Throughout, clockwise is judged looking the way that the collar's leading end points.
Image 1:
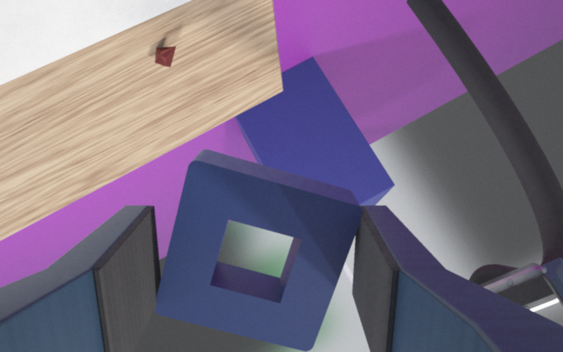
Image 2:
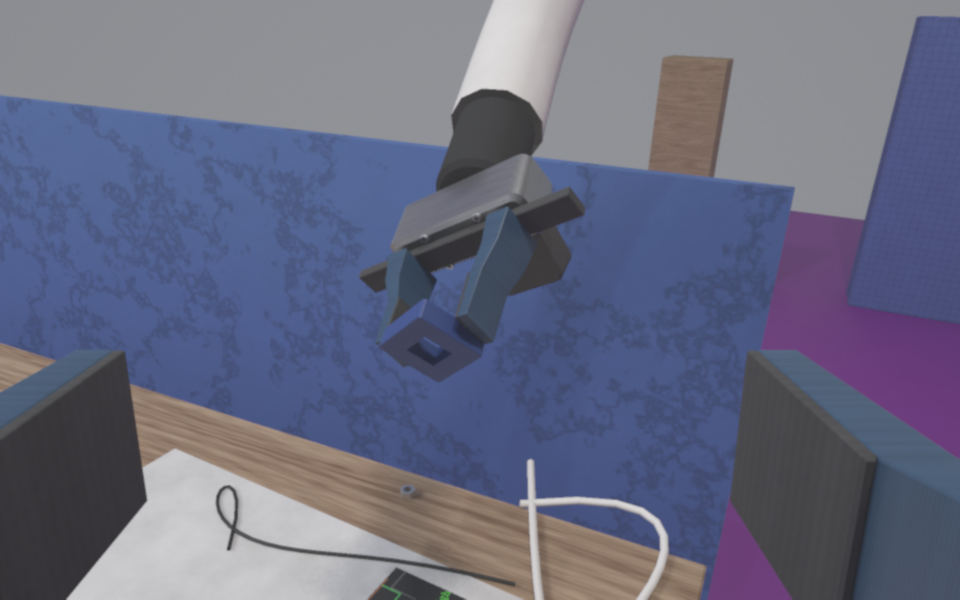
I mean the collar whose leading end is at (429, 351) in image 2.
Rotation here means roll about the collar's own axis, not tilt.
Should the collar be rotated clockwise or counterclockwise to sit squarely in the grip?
counterclockwise
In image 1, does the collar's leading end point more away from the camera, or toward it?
away
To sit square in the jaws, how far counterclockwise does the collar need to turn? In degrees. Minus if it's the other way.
16
